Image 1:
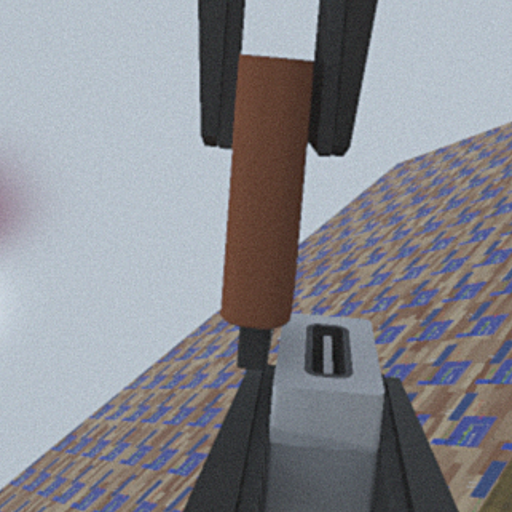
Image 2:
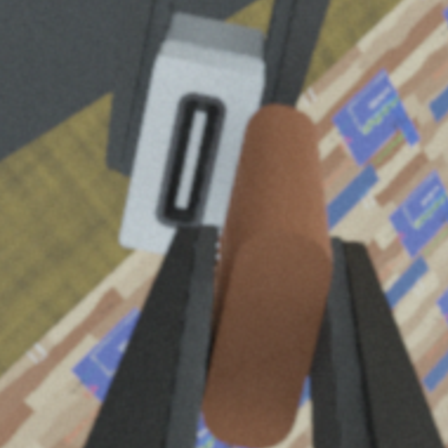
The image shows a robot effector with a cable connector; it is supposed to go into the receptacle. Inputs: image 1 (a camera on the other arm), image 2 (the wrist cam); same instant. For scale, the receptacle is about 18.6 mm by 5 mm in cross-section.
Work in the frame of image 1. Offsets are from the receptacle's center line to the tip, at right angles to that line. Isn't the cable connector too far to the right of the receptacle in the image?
No
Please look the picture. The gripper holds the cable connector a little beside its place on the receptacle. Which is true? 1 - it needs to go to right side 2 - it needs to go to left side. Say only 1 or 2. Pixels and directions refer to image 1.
1
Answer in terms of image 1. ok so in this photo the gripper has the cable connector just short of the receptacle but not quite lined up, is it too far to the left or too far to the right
too far to the left
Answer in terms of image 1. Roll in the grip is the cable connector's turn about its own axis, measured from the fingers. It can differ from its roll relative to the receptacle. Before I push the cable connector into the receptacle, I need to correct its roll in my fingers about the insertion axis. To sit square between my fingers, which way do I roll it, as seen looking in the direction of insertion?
Counterclockwise
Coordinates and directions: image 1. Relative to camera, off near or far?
Near
